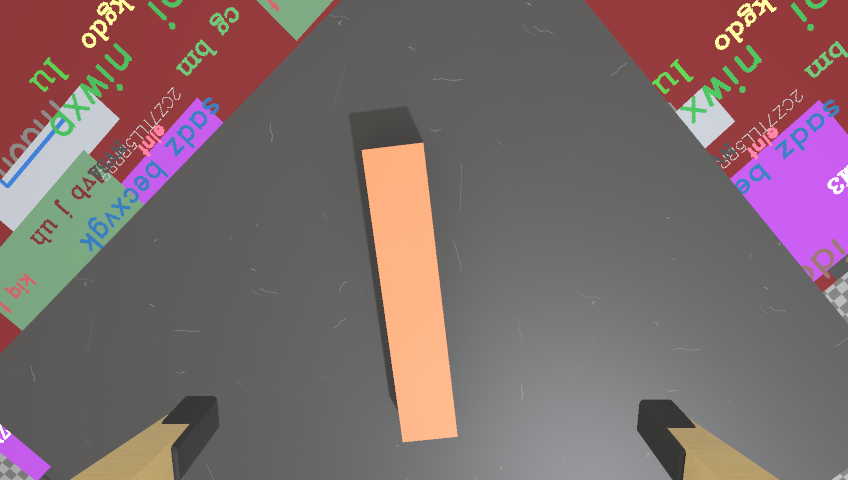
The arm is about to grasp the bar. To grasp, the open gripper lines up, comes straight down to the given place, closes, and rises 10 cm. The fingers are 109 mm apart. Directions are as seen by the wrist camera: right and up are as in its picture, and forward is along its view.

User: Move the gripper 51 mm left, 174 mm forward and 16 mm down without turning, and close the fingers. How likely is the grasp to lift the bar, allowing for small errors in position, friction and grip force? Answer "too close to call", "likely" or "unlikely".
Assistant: unlikely

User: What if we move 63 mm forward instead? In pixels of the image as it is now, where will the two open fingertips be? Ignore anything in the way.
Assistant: [285, 356] and [568, 358]

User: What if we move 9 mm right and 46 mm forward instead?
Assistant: [297, 367] and [608, 369]

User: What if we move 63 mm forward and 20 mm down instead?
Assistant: [285, 407] and [568, 410]

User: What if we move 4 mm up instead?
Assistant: [219, 398] and [637, 401]

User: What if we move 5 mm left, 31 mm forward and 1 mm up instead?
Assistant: [242, 376] and [581, 378]

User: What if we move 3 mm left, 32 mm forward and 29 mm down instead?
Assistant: [249, 467] and [585, 470]
